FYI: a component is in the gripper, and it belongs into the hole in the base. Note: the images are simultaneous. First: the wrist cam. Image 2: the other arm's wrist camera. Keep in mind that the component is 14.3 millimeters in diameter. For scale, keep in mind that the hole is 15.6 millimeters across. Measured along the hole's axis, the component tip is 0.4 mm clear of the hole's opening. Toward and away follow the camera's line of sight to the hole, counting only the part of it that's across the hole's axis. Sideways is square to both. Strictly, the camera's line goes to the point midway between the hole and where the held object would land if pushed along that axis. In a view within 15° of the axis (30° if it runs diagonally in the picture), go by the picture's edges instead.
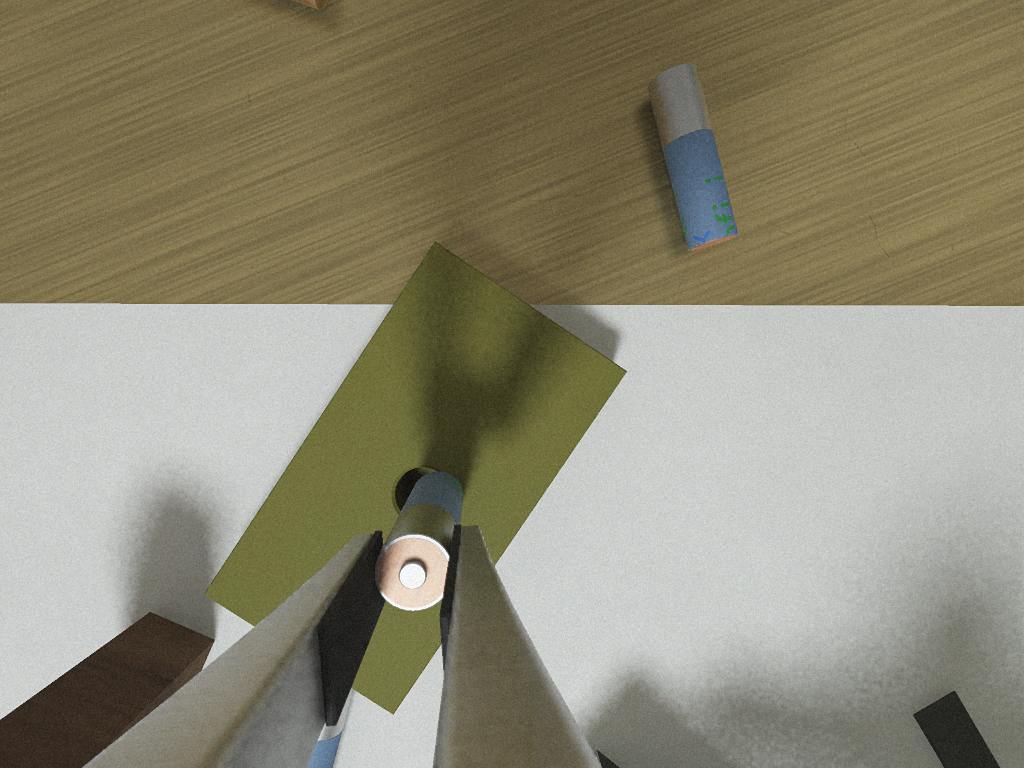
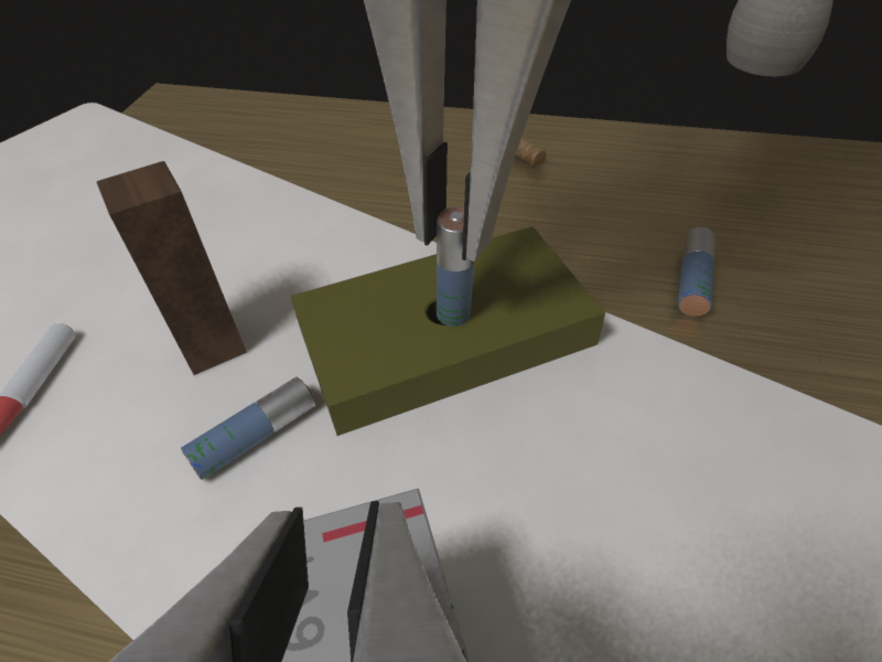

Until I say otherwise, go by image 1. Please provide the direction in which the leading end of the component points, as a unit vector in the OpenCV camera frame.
[-0.05, -0.05, 1.00]
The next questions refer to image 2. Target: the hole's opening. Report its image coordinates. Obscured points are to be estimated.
(444, 310)
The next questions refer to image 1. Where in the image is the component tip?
(437, 496)
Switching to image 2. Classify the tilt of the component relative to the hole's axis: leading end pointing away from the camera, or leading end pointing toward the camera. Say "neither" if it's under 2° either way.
neither
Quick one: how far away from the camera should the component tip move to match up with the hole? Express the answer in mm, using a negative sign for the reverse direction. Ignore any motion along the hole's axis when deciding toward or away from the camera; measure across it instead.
2.7
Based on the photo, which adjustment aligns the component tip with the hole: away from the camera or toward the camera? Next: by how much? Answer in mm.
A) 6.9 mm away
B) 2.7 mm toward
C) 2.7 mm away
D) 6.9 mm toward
C
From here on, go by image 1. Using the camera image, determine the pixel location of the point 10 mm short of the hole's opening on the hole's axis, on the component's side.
(415, 505)
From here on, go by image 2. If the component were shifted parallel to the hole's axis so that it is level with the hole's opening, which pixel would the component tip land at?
(453, 314)
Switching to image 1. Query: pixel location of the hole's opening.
(422, 495)
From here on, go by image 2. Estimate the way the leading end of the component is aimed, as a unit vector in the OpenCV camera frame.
[-0.01, 0.66, 0.75]
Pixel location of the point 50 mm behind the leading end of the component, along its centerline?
(456, 218)
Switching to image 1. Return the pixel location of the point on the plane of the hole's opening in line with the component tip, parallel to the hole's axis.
(438, 496)
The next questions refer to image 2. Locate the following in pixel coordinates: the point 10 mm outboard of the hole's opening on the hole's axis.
(444, 293)
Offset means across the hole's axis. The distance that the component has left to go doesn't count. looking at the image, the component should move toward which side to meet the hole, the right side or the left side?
the left side
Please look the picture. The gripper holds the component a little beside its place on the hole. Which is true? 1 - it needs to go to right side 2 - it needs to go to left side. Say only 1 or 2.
2
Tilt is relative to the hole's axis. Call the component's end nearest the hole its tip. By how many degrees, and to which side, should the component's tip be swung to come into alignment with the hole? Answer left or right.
2 degrees, right
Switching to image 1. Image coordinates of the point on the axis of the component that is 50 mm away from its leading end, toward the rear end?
(413, 573)
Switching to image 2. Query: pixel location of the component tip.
(453, 313)
